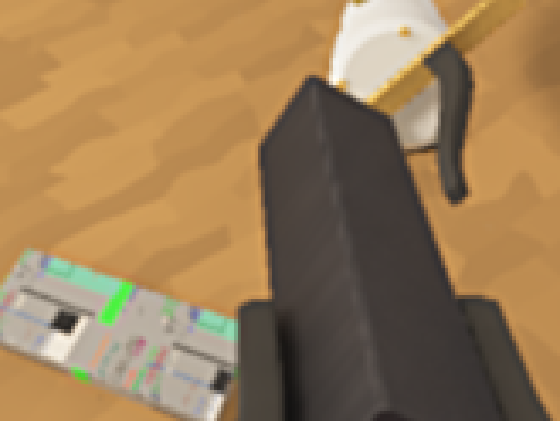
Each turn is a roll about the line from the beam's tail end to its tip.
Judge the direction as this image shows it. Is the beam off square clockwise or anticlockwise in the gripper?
clockwise
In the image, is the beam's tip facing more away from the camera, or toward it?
away
